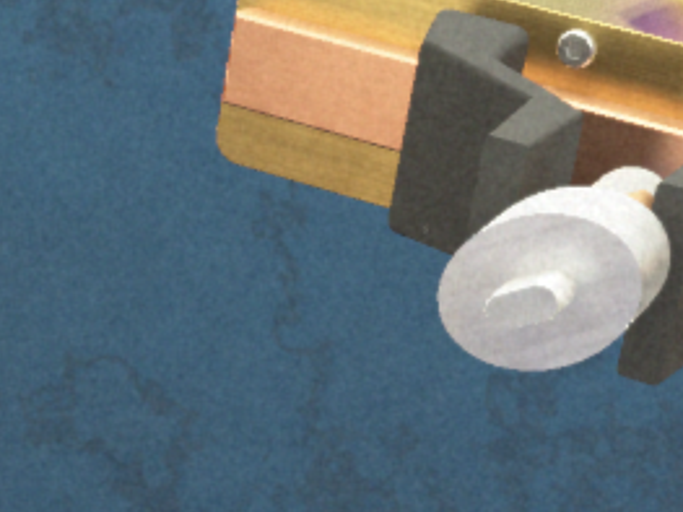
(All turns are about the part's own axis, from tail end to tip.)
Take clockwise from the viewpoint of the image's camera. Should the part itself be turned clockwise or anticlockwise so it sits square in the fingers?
clockwise
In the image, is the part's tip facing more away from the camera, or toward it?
toward
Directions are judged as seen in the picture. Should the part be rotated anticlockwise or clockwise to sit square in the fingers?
clockwise
